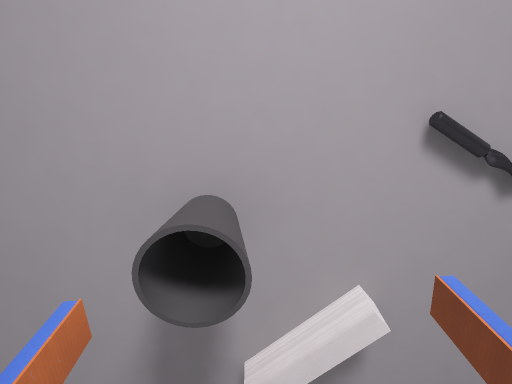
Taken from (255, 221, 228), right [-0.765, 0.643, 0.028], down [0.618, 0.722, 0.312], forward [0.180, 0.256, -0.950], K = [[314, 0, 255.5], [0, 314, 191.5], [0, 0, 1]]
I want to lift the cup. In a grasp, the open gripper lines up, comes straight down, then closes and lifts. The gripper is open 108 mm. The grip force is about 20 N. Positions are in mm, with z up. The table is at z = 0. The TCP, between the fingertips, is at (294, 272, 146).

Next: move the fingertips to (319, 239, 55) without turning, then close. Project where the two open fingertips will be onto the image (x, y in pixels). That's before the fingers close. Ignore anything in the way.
(89, 195) and (276, 183)

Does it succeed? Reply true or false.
false
